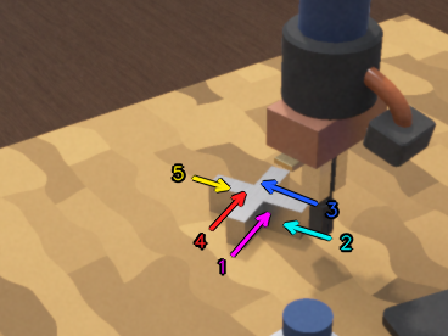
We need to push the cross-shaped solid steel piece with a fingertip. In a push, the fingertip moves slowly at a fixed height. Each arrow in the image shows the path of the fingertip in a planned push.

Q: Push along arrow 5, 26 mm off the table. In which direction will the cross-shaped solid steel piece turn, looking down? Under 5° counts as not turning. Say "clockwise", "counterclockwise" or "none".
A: none
